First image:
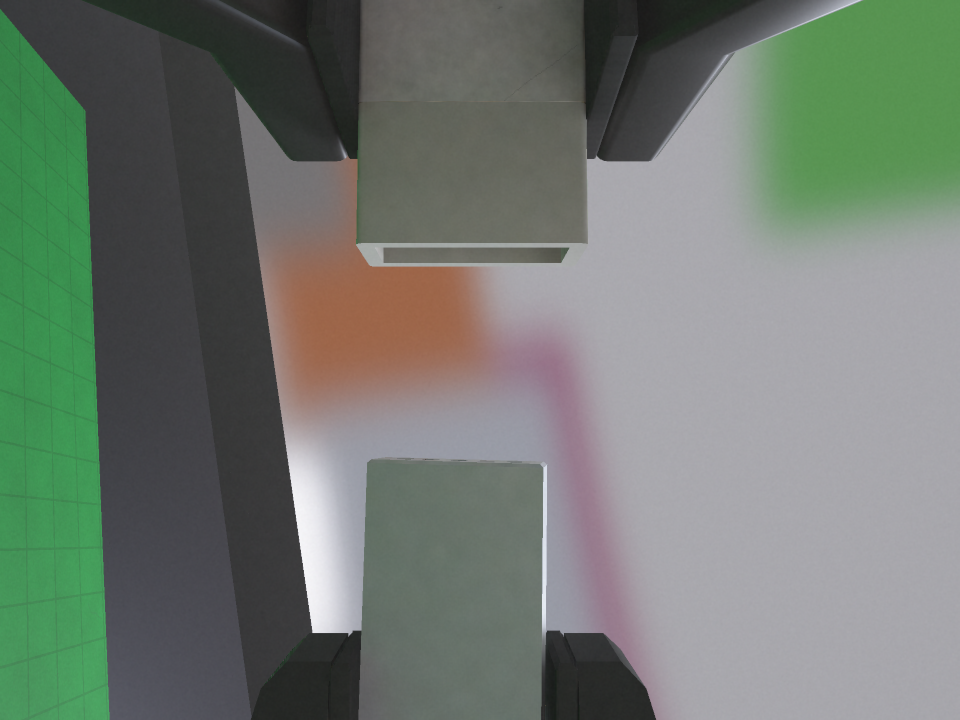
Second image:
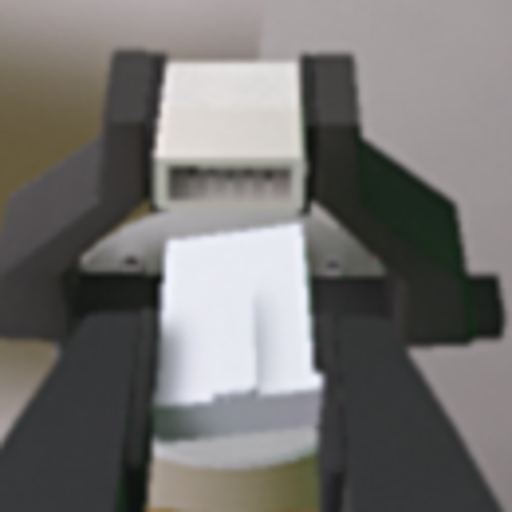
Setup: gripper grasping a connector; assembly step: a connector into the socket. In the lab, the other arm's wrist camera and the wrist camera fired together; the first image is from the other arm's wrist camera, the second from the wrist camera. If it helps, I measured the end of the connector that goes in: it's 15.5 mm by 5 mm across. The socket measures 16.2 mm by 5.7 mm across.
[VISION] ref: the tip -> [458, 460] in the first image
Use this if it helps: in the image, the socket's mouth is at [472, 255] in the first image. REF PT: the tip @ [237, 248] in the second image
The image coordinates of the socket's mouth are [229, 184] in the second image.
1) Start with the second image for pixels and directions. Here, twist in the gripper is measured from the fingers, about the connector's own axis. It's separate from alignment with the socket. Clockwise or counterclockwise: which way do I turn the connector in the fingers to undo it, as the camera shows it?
clockwise
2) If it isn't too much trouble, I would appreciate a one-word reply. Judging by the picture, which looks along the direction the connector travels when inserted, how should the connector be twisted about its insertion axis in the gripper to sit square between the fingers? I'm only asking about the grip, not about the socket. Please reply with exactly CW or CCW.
CW
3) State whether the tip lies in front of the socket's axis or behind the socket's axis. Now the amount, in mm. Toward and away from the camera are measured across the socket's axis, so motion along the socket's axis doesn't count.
In front, 3.8 mm
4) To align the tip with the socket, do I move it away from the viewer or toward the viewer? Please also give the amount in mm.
Away, 3.8 mm
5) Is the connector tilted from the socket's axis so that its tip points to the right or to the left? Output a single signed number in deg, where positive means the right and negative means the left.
-1.1
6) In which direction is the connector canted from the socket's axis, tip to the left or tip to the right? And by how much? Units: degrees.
Left, 1.1 degrees
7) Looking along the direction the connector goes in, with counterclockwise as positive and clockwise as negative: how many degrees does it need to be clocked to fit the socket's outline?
-9.9°
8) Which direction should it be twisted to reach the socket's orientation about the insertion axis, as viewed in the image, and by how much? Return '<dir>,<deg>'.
clockwise,9.9
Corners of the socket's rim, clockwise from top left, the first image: [374, 247], [569, 247], [561, 263], [383, 263]
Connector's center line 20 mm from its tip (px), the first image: [454, 692]
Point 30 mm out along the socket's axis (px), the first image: [472, 611]
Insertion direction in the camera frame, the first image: [0.00, -1.00, 0.10]
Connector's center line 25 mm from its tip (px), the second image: [238, 401]
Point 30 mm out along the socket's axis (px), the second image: [224, 342]
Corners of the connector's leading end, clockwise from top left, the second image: [167, 239], [301, 222], [307, 255], [175, 272]
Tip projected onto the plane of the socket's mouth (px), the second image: [239, 161]
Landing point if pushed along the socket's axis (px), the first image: [459, 265]
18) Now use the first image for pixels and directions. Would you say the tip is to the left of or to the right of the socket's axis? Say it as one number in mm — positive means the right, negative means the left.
-1.2
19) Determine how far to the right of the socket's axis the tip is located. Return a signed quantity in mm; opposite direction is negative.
-1.2
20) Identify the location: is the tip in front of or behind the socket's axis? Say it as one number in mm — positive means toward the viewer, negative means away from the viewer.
-3.8
